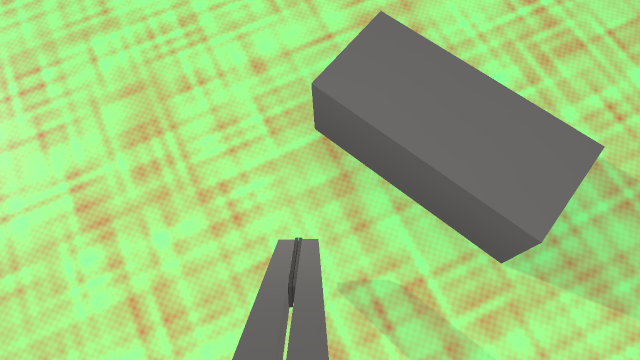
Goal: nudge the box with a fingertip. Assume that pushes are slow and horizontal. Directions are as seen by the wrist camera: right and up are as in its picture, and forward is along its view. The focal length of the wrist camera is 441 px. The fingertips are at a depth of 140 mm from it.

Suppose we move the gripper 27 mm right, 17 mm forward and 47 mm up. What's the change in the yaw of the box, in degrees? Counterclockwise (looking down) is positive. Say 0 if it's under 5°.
-26

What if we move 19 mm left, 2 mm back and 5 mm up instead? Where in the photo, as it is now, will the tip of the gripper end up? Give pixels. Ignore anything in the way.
(238, 231)

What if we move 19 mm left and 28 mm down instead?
(239, 335)

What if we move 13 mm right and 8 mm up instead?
(341, 221)
